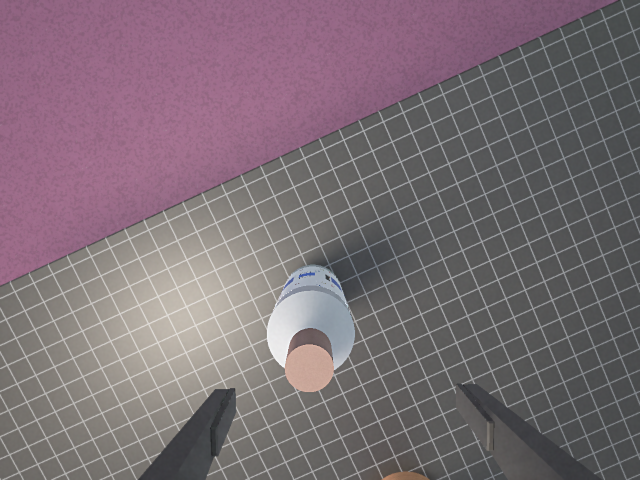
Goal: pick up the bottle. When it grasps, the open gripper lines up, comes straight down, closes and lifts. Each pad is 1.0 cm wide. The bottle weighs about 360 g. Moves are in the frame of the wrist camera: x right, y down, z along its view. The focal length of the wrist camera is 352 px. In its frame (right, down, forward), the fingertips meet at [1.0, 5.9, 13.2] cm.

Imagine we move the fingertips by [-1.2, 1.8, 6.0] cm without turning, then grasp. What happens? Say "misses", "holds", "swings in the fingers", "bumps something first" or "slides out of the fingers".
misses

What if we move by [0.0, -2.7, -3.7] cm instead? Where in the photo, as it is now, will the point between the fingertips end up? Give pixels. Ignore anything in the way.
[356, 360]

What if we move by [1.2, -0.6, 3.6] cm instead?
[365, 351]
